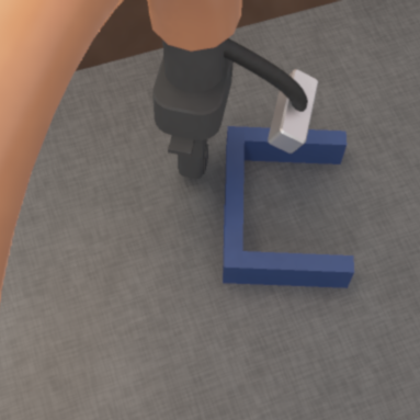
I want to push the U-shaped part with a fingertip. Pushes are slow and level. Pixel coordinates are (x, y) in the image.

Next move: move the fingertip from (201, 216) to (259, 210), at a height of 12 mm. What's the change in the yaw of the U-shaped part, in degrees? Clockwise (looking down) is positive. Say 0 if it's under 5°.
0
